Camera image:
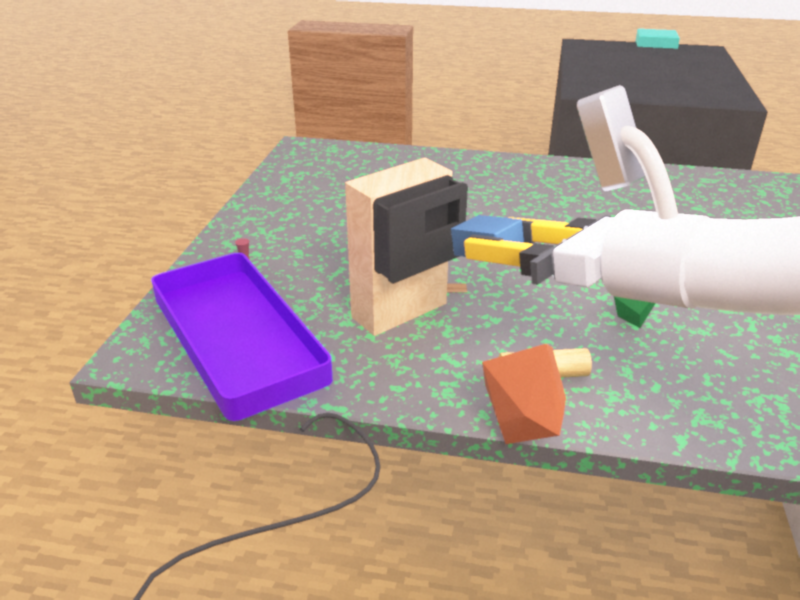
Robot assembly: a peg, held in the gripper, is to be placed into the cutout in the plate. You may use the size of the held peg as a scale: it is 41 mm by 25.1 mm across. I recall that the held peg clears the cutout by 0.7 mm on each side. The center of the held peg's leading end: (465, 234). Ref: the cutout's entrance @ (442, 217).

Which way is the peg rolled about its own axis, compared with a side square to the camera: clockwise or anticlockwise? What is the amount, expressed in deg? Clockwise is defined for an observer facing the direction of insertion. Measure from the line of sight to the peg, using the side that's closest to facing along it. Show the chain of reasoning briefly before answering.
Across its leading end, its midline runs from (464, 222) to (467, 246)
Square to the camera, that would run from (467, 222) to (464, 247)
So it's rolled about 23° anticlockwise
So: 23 degrees anticlockwise

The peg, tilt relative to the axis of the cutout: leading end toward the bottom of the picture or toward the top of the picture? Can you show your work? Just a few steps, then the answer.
Leading end at (465, 234)
30 mm back along its center line: (492, 238)
If it were straight, that would be at (488, 247)
The difference has a component of 10.6 px toward the top of the picture
At about 1.14 px/mm, that's 10.6 / 1.14 = 9.3 mm
Its tail end leans asin(9.3 / 30) = 18° that way, so its leading end points toward the bottom of the picture
So: down

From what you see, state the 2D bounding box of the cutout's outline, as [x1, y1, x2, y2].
[424, 198, 459, 236]

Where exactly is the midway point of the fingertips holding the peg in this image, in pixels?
(487, 237)

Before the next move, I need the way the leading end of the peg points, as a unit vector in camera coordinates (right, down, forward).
[-0.73, -0.16, 0.66]

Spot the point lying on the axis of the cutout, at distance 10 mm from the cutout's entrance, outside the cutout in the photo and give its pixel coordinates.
(449, 221)

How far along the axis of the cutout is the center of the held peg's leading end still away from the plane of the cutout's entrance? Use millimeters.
35.4 mm

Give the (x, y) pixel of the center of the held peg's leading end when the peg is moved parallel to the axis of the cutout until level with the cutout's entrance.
(440, 220)

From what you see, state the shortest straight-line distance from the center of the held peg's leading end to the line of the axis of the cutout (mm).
3.5

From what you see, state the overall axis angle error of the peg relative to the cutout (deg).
18
